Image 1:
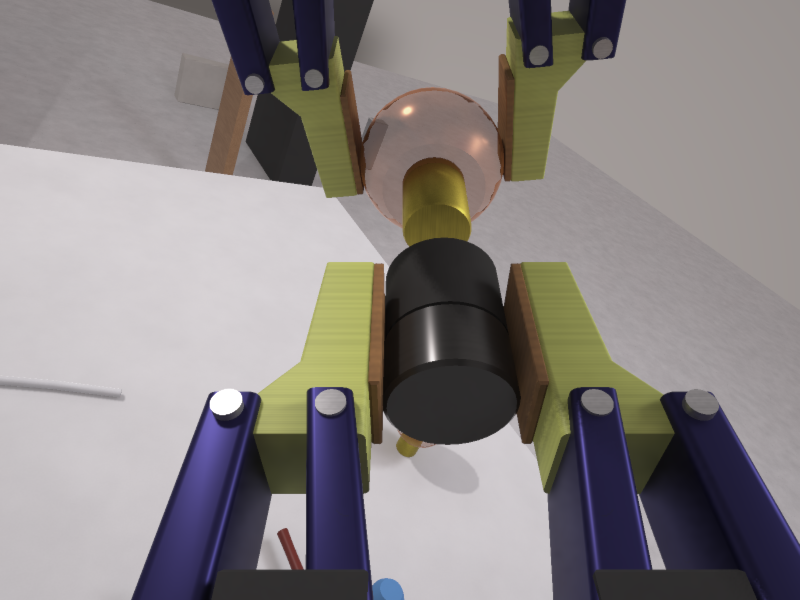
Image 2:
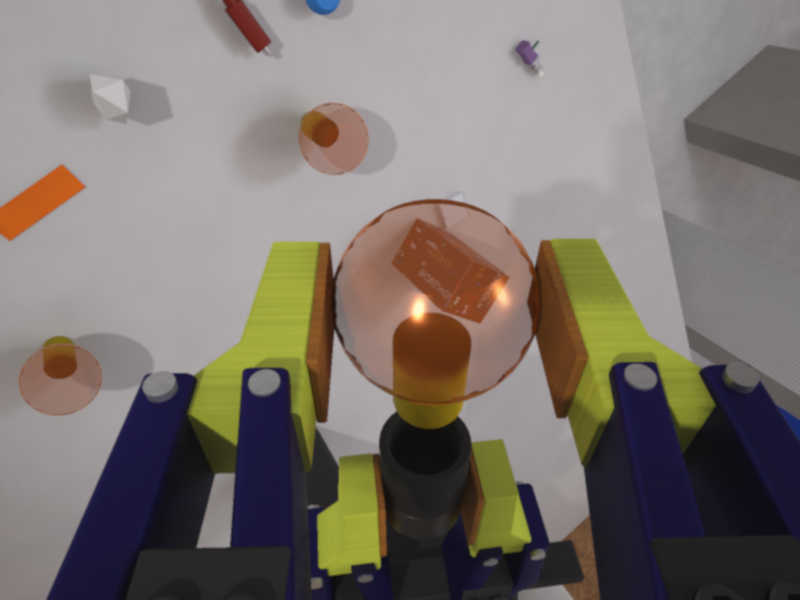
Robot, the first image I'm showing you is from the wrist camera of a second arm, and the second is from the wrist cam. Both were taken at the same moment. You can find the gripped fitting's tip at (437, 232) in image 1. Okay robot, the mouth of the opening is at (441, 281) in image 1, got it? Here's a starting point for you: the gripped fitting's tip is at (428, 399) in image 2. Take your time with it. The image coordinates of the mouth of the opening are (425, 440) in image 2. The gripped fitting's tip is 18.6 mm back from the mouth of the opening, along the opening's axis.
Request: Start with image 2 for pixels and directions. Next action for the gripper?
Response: It's lined up and straight, so guide it straight in.
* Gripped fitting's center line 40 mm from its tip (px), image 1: (430, 153)
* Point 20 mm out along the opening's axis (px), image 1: (436, 228)
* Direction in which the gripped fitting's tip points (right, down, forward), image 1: [0.00, 0.68, -0.74]
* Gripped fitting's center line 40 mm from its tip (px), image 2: (436, 279)
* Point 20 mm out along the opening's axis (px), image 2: (428, 396)
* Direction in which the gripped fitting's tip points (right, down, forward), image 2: [0.00, 0.71, 0.70]
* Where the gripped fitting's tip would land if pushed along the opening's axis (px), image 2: (425, 440)
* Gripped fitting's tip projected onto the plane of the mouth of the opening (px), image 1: (441, 281)
